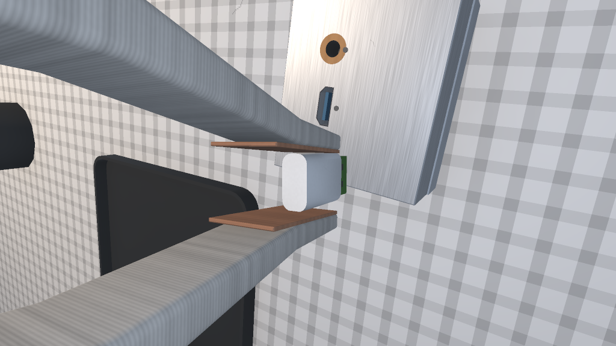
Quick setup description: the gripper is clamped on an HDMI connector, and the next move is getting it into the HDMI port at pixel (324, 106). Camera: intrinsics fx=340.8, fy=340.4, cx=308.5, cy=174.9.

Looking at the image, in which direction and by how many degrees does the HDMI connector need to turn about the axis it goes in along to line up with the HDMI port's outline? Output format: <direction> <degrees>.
clockwise 11
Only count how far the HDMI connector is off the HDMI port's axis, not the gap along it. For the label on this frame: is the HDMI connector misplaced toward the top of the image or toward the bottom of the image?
Bottom
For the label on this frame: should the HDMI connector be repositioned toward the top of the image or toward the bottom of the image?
Top
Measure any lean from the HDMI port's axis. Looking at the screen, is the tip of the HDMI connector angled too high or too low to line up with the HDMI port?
Too low
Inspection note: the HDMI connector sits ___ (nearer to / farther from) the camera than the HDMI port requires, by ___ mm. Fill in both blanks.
Nearer to, 7.5 mm
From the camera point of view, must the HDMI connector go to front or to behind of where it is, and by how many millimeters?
To behind, 7.5 mm
